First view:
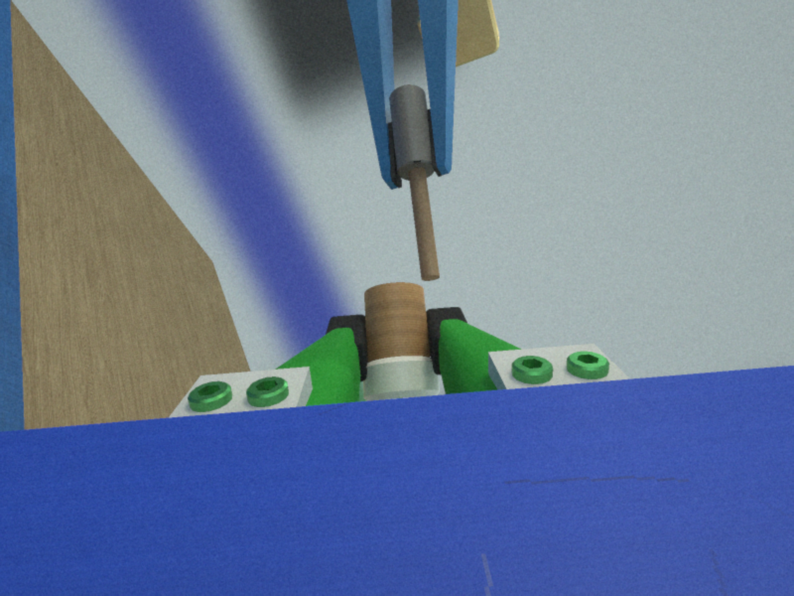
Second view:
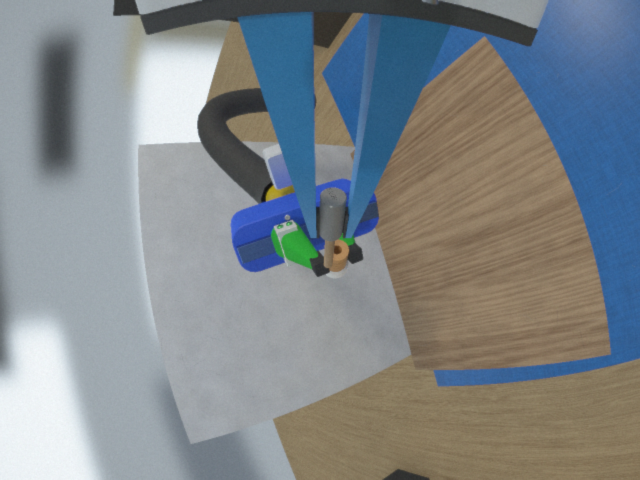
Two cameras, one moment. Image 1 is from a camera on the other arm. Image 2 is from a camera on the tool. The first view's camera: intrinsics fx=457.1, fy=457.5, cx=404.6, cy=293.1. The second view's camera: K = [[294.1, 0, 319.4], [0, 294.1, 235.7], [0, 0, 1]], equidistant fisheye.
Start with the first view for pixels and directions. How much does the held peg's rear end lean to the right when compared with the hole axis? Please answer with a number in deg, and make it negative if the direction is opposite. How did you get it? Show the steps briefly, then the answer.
Tip at (430, 278)
50 mm back along its center line: (411, 131)
If it were straight, that would be at (415, 135)
The difference has a component of 3.7 px to the left
At about 3.06 px/mm, that's 3.7 / 3.06 = 1.2 mm
Its rear end leans asin(1.2 / 50) = 1° that way, so its tip points to the right
So: -1
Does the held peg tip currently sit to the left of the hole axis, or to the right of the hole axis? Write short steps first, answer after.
Tip at (430, 278), hole at (393, 292)
Gap along the axis ≈ 7.0 mm
Pushed straight in, it lands at (432, 300)
Its miss has a component of 38.0 px to the right
Scale that way ≈ 3.57 px/mm
Offset = 38.0 / 3.57 = 10.6 mm
So: right
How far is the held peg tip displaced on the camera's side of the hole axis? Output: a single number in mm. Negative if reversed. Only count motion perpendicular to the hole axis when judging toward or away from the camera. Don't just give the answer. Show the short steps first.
The first view: tip at (430, 278), hole at (393, 292)
The second view: tip at (328, 264), hole at (336, 249)
Let g be the gap along the axis, d the offset away from the first view's camera, and s the offset to the right in the first view
s ≈ 10.6 mm
In the first view it looks 3.4 mm out along the axis: 0.95 g - 0.31 d + 0.01 s = 3.4
In the second view it looks -9.6 mm out along the axis: 0.48 g - 0.78 d - 0.4 s = -9.6
Solving: g = 7.1 mm, d = 11.3 mm
So: -11.3
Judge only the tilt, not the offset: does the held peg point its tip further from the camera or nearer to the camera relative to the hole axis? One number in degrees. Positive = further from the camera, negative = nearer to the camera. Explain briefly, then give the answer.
Tip at (430, 278)
50 mm back along its center line: (411, 131)
If it were straight, that would be at (415, 135)
The difference has a component of 4.5 px nearer to the camera
At about 1.95 px/mm, that's 4.5 / 1.95 = 2.3 mm
Its rear end leans asin(2.3 / 50) = 3° that way, so its tip points further from the camera
So: 3
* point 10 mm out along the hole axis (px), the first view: (391, 258)
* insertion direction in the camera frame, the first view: [0.08, 0.95, -0.31]
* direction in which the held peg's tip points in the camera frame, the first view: [0.11, 0.96, -0.26]
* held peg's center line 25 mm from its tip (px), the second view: (329, 242)
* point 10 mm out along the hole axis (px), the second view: (337, 242)
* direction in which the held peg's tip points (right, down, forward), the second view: [-0.01, 0.56, 0.83]
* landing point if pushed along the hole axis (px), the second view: (327, 268)
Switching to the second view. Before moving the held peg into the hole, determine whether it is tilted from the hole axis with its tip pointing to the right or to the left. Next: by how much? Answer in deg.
0 degrees
